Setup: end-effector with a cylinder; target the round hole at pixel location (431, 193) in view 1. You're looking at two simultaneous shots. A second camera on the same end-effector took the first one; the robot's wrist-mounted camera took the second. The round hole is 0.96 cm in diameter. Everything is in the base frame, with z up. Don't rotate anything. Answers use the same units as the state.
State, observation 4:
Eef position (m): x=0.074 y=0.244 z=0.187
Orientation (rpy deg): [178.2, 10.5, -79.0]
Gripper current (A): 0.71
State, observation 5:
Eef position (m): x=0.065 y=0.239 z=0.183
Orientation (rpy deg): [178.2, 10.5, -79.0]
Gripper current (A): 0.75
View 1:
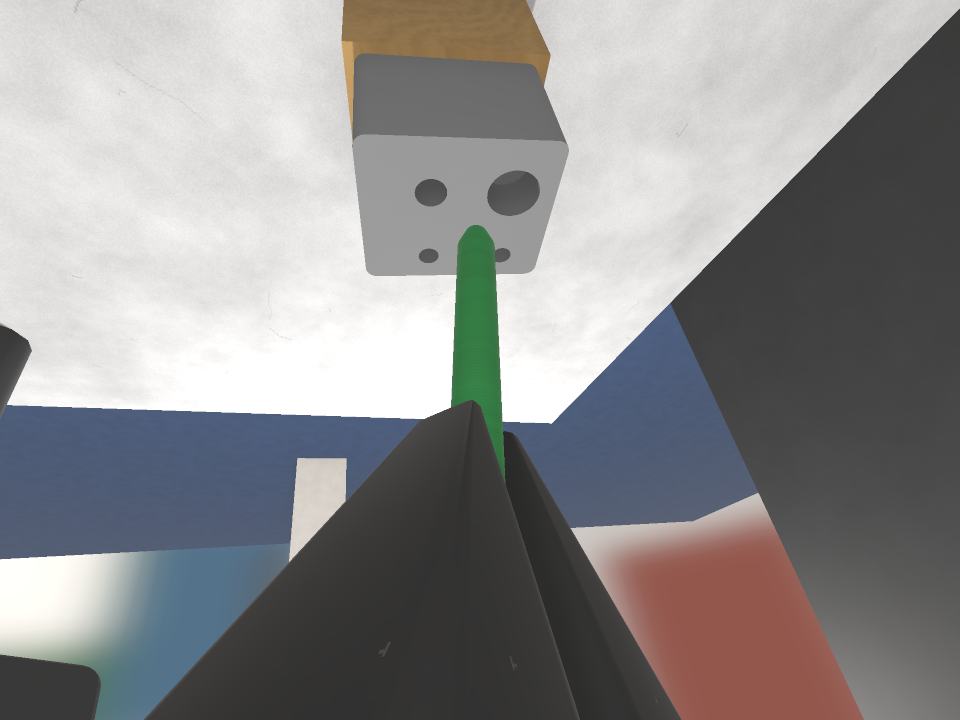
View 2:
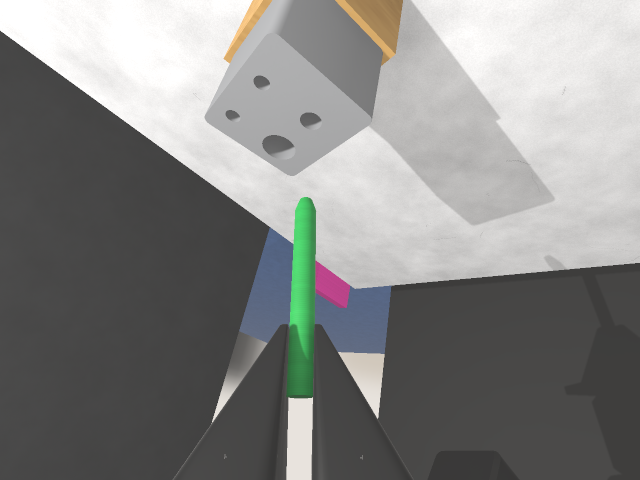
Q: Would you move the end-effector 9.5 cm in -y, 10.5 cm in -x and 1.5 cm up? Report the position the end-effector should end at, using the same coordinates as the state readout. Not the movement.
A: x=-0.040 y=0.144 z=0.198
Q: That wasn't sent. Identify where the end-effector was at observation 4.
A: x=0.074 y=0.244 z=0.187
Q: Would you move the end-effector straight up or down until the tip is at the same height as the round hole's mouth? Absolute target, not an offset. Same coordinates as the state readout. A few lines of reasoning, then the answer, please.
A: Now at x=0.065 y=0.239 z=0.183
Move by x=0.000 y=0.000 z=-0.031
x: 0.065 + 0.000 = 0.065
y: 0.239 + 0.000 = 0.239
z: 0.183 - 0.031 = 0.152
So: x=0.065 y=0.239 z=0.152
